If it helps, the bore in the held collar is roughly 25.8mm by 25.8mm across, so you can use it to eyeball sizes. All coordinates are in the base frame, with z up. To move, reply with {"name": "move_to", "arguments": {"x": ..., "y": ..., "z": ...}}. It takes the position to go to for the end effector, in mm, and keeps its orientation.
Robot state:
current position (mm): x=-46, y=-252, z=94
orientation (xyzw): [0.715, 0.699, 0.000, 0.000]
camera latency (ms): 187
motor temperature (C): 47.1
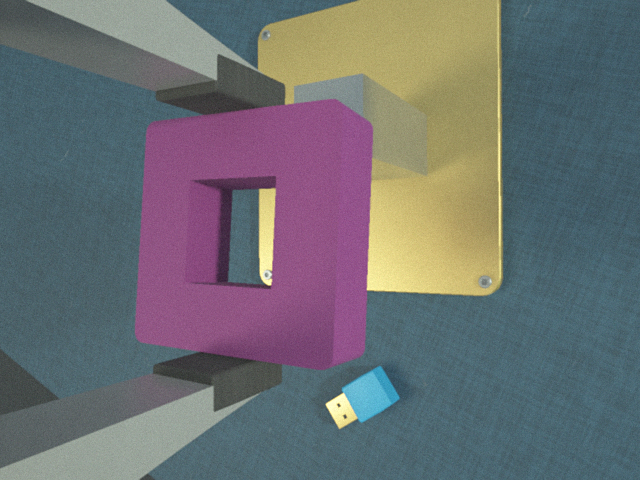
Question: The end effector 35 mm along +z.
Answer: {"name": "move_to", "arguments": {"x": -46, "y": -252, "z": 129}}
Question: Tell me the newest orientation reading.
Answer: [0.715, 0.699, 0.000, 0.000]
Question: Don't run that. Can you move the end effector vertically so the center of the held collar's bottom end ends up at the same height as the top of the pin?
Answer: {"name": "move_to", "arguments": {"x": -46, "y": -252, "z": 70}}
